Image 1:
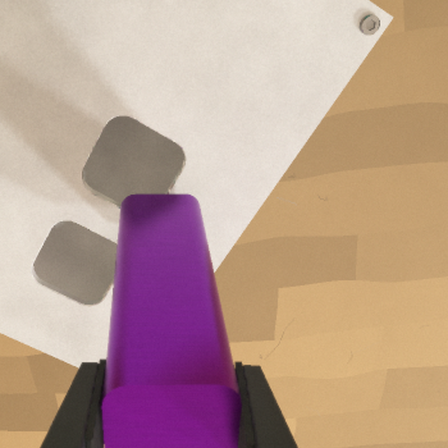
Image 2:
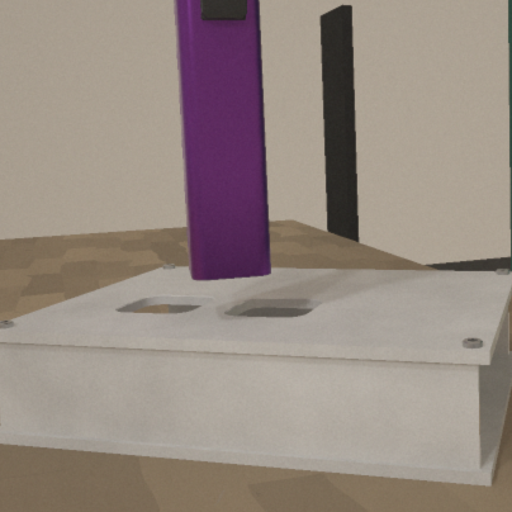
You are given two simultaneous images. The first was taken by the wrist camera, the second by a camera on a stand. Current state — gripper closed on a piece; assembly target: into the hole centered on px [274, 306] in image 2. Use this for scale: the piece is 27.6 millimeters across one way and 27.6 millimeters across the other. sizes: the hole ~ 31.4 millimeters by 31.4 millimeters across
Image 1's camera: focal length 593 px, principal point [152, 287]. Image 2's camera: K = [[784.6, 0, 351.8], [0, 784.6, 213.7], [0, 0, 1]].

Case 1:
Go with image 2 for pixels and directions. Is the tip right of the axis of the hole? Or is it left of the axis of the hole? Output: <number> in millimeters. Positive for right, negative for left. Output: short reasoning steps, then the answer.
Tip at [229, 271], hole at [274, 306]
Gap along the axis ≈ 16.7 mm
Pushed straight in, it lands at [231, 316]
Its miss has a component of 43.3 px left
Scale that way ≈ 2.73 px/mm
Offset = 43.3 / 2.73 = 15.9 mm
Answer: -15.9
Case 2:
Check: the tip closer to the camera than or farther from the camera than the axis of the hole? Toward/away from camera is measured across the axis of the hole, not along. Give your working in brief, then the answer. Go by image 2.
Image 2: tip at [229, 271], hole at [274, 306]
Image 1: tip at [160, 230], hole at [132, 168]
Let g be the gap along the axis, d the offset away from image 2's camera, and s the offset to the right in image 2
s ≈ -15.9 mm
In image 2 it looks 13.6 mm out along the axis: 0.98 g + 0.21 d + 0.01 s = 13.6
In image 1 it looks 12.4 mm across the axis (right is positive): -1.0 d - 0.03 s = 12.4
Solving: g = 16.6 mm, d = -11.9 mm
Answer: closer
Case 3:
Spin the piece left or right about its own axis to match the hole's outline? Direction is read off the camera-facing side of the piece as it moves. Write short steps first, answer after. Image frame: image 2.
Across its tip, its midline runs from [190, 274] to [267, 268]
Matched to the hole, that would run from [194, 270] to [265, 271]
So it's rolled about 30° right
Answer: left
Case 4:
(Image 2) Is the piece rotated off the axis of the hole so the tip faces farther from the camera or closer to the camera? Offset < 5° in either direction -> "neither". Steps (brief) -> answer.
If it were straight, the piece would be seen about 80° from end-on
It's seen about 79° from end-on
Its rear end leans 80 - 79 = 1° closer to the camera, so its tip points farther from the camera
Answer: neither
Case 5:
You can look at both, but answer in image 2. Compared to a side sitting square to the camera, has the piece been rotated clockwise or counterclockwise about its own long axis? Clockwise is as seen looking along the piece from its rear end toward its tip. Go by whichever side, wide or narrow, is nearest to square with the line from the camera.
counterclockwise
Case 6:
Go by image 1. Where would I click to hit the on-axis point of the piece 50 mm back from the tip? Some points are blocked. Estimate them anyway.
[164, 305]
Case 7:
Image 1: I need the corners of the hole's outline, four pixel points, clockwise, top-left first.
[114, 108], [192, 152], [149, 223], [74, 183]
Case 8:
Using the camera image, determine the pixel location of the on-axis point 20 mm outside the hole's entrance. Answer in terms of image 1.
[130, 187]
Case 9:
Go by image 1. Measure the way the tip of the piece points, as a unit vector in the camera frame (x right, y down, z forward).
[-0.01, -0.50, 0.87]
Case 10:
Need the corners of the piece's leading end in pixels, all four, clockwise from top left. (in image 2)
[188, 267], [262, 261], [273, 275], [192, 281]
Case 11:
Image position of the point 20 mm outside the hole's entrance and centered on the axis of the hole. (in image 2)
[272, 254]
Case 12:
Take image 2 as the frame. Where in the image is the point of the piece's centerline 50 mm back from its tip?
[222, 130]
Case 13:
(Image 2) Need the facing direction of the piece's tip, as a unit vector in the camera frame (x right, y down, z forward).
[0.03, 0.99, 0.13]
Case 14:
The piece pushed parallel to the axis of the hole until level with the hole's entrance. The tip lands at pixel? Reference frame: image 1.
[160, 212]
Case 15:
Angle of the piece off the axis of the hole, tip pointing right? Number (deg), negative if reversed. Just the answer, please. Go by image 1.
-1
